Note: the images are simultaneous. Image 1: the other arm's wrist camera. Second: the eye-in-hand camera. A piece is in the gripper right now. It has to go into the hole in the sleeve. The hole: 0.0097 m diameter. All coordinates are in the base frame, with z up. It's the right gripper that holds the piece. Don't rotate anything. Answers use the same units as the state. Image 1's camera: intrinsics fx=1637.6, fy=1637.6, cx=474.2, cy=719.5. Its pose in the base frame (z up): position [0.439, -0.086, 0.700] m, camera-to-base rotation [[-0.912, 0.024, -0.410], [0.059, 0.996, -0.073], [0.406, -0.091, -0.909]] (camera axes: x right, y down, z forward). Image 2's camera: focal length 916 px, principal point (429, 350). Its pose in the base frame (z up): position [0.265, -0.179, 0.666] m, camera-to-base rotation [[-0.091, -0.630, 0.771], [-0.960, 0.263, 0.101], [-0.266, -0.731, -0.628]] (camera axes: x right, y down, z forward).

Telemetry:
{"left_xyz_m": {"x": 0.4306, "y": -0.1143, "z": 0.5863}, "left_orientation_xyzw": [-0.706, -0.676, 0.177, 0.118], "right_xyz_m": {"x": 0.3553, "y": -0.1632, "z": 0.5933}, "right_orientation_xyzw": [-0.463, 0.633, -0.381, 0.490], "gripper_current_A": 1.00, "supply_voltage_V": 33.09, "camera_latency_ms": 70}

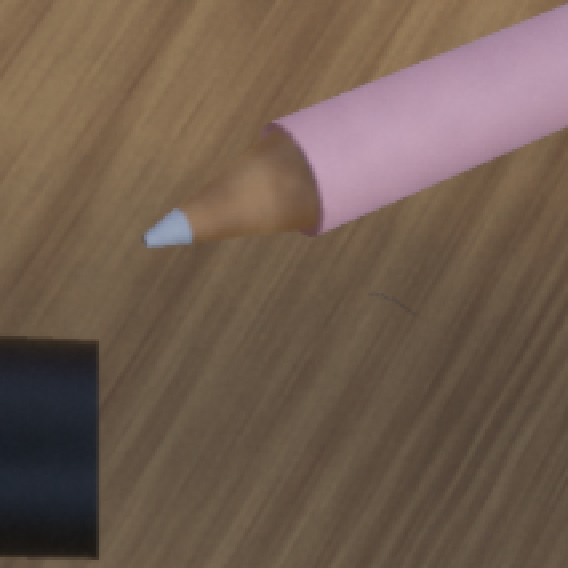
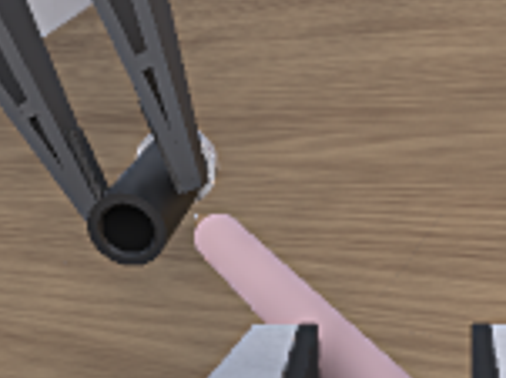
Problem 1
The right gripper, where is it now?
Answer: {"x": 0.3553, "y": -0.1632, "z": 0.5933}
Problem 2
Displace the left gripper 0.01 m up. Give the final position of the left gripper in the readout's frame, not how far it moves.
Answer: {"x": 0.4306, "y": -0.1143, "z": 0.5963}
